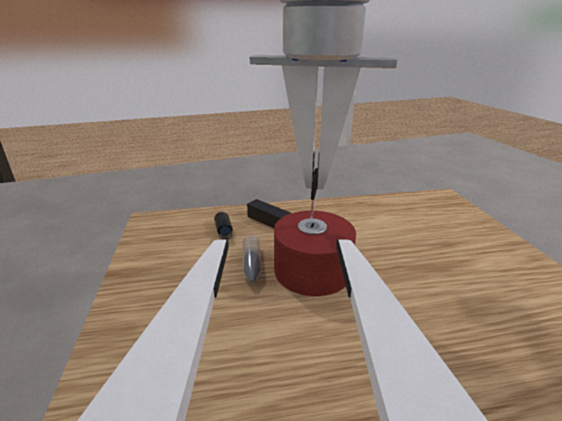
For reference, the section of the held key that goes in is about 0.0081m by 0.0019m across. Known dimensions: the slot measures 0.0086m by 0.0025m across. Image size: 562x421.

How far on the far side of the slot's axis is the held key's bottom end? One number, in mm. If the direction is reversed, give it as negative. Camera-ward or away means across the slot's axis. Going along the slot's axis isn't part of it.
3
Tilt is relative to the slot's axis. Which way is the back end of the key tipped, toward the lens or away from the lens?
Toward the lens
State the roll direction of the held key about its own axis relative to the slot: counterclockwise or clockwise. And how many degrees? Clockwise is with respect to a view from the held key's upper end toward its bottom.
Unclear from this view: somewhere between 41° clockwise and 12° counterclockwise. I'd look again from closer, or from another side.
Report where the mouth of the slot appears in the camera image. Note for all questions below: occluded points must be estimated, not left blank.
(312, 225)
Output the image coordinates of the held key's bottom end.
(311, 217)
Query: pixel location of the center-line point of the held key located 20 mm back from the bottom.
(313, 198)
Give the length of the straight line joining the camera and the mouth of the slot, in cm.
32.7 cm
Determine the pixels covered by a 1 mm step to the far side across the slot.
0.6
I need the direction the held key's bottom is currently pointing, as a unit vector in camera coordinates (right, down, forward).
[-0.03, 0.84, 0.54]
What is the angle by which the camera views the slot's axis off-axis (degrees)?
59
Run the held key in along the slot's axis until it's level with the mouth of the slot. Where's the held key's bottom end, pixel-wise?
(311, 223)
